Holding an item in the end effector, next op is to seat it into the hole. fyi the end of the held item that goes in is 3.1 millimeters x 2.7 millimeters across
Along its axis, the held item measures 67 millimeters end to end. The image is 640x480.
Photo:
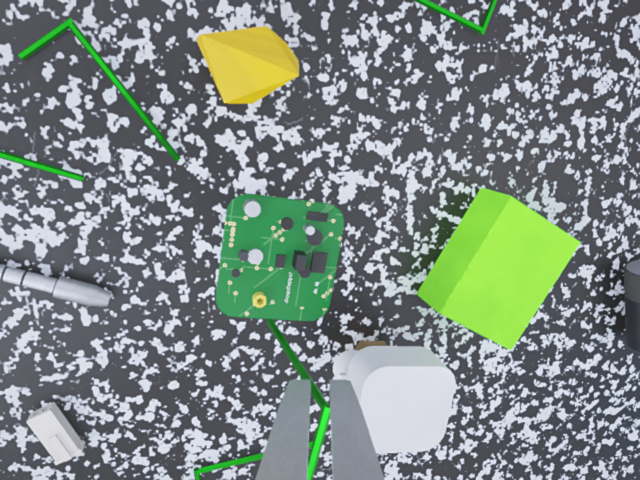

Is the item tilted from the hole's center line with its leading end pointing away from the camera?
no
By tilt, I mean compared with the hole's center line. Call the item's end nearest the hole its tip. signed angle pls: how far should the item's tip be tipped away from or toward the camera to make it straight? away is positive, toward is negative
+3°
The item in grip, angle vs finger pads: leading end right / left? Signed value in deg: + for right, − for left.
-21
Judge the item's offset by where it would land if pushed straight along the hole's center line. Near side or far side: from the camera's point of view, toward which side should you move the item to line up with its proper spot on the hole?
Far side
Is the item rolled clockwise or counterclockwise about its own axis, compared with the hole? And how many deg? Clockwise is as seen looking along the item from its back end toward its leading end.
Hard to tell from this view: somewhere between 35° clockwise and 5° counterclockwise. I'd look again from closer, or from another side.
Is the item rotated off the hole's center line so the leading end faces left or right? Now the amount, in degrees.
left, 6°
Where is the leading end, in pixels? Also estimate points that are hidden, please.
(269, 321)
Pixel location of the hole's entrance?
(260, 301)
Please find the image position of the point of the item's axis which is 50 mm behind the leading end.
(309, 383)
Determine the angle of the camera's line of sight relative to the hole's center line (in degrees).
23°
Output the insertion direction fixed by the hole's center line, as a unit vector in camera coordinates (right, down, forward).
[-0.24, -0.26, 0.94]
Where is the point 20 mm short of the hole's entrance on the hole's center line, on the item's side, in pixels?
(266, 318)
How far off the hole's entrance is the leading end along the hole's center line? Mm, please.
30.0 mm
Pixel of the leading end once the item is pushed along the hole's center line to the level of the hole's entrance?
(260, 295)
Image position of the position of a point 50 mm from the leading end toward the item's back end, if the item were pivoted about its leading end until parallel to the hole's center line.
(292, 384)
